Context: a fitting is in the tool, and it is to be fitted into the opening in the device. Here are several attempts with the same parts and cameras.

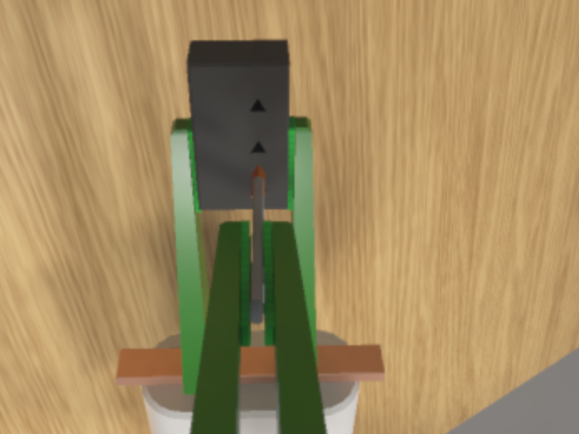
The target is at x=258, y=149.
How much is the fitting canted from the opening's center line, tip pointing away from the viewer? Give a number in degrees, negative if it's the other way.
0
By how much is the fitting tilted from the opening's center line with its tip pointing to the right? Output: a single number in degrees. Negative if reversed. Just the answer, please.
1
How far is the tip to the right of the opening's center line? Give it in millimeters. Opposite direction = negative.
0.0

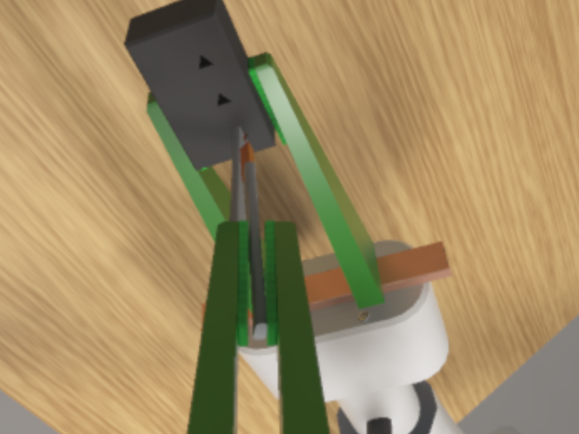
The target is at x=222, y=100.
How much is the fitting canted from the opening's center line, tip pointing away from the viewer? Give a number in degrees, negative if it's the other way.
-9
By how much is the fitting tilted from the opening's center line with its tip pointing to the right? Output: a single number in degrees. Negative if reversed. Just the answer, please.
-4
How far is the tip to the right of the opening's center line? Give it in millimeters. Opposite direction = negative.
7.4

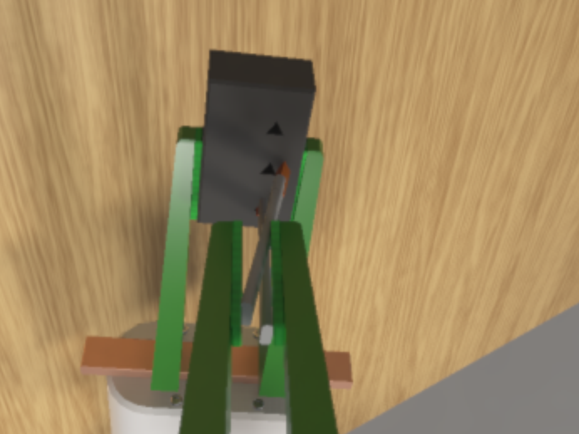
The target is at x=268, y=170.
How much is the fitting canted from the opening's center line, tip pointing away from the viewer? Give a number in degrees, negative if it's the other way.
3
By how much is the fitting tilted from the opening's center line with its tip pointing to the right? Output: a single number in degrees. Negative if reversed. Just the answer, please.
11
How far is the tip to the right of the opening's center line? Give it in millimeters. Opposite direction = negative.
4.4

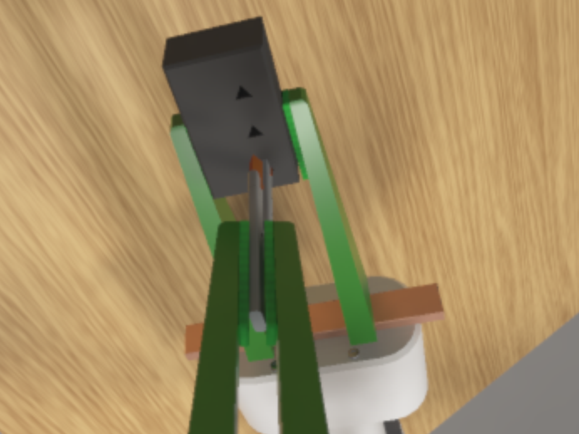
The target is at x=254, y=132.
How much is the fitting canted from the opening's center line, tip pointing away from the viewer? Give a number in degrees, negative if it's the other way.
0
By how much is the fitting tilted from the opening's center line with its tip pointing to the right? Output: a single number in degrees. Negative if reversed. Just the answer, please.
0
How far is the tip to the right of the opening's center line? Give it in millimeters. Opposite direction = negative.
0.0

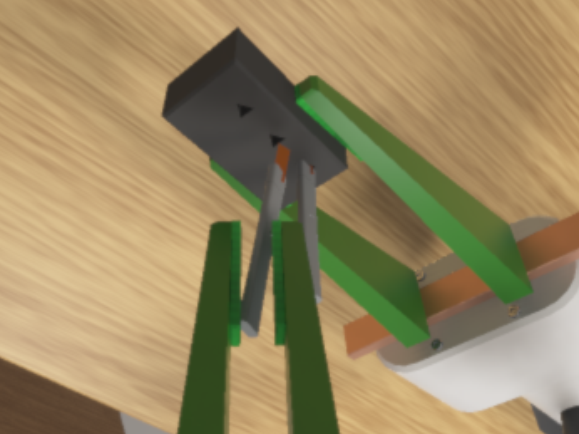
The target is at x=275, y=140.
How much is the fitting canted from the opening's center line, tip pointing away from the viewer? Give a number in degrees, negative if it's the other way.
-6
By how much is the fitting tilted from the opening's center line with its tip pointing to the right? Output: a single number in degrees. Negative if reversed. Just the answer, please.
8
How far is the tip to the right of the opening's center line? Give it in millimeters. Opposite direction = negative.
1.8

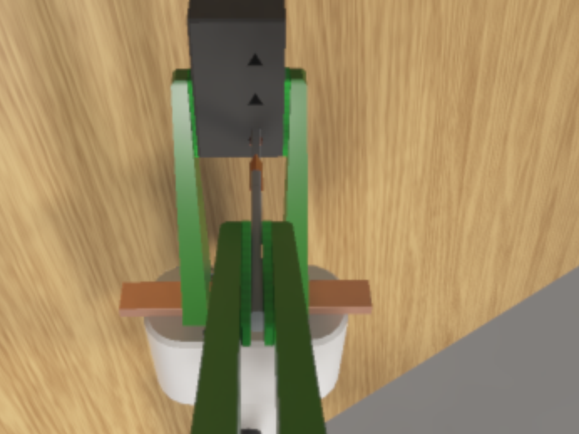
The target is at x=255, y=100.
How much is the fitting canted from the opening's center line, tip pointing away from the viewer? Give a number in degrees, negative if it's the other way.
0
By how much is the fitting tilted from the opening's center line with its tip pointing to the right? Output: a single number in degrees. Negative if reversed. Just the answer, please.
0
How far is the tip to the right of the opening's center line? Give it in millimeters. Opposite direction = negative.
0.0
